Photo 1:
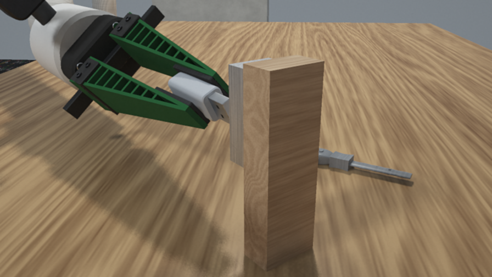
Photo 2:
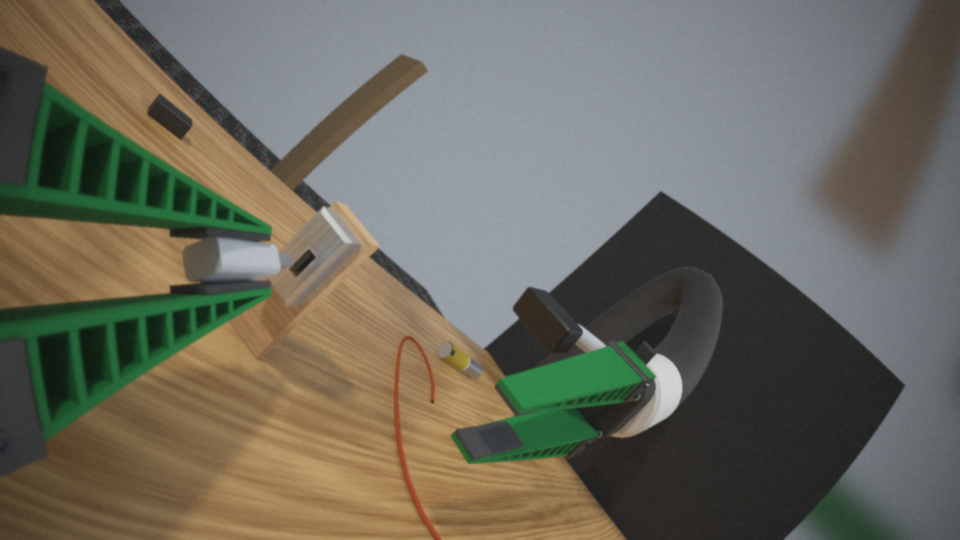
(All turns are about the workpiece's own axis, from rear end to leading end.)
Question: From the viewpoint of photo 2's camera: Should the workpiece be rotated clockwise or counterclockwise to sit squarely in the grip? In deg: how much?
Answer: 15 degrees clockwise

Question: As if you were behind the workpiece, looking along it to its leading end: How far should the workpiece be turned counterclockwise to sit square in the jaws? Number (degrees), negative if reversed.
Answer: -15

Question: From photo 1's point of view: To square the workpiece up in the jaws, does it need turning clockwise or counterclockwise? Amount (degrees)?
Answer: 15 degrees counterclockwise

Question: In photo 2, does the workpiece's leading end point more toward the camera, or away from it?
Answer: away

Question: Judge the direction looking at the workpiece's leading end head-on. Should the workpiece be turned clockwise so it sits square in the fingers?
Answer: no
